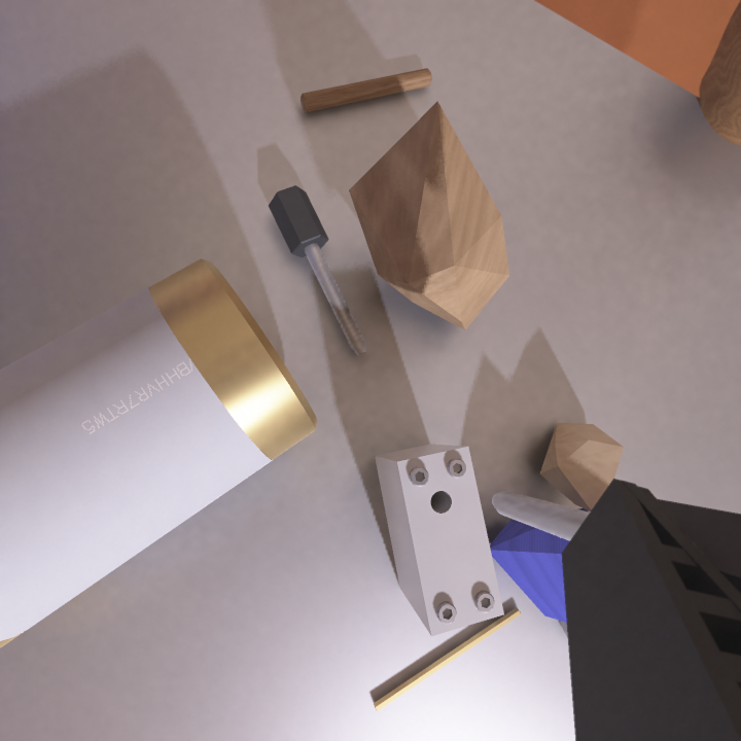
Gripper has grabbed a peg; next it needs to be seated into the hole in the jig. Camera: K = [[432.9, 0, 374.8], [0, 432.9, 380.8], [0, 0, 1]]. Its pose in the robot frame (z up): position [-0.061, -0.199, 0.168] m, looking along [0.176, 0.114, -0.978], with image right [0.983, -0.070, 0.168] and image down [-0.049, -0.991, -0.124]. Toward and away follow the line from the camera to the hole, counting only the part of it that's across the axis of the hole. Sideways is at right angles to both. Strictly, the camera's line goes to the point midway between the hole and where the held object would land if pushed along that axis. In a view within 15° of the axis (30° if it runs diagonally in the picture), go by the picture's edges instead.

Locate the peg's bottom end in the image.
[498, 500]

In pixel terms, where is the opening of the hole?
[441, 502]

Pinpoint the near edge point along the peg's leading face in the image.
[492, 498]

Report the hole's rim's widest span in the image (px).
23 px

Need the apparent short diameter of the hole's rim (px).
21 px

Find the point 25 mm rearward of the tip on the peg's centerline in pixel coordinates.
[558, 520]

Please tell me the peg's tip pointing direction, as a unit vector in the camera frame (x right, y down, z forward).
[-0.19, 0.12, 0.97]

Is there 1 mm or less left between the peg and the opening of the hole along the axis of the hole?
No

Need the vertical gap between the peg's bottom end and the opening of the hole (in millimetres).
22.8 mm

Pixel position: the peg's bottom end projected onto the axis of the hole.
[470, 515]

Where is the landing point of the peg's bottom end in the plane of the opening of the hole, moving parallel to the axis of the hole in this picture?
[465, 489]

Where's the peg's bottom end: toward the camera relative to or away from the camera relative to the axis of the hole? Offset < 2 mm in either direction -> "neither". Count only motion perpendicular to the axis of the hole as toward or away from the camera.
Away

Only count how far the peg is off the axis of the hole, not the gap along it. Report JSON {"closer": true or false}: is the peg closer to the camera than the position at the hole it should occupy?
{"closer": false}

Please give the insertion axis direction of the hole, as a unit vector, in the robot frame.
[0.00, 0.00, -1.00]

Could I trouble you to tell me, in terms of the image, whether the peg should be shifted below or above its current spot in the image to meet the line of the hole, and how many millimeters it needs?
Below, 6.0 mm

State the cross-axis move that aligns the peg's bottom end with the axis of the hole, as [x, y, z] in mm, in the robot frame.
[-7.9, -2.9, 0.0]

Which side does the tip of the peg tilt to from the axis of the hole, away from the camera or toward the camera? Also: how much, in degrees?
Toward, 1°

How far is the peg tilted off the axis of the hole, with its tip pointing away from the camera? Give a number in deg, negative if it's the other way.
-1

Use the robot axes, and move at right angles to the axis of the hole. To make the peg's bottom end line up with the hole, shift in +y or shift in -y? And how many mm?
-y, 2.9 mm
